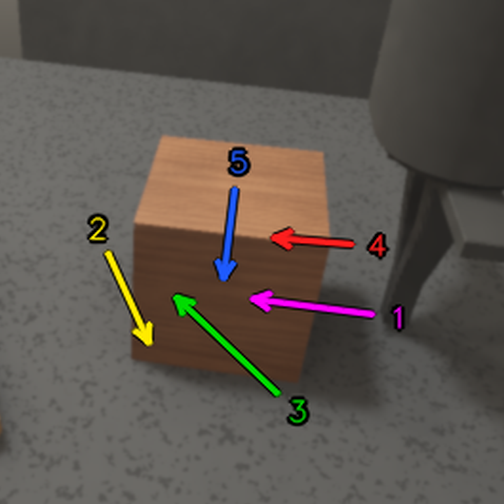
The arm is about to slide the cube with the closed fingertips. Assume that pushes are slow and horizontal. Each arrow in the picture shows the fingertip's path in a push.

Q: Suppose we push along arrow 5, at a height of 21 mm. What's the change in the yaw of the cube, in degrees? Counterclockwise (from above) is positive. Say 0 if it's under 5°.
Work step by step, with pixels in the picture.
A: The push goes from (234, 189) to (223, 277).
In the picture, it goes mostly down.
The center of mass is at (227, 255). Projected to the push's height, it's at (224, 276).
The push's line passes through the center of mass.
Pushing down, through the center of mass, slides it with almost no turn.
Answer: 0
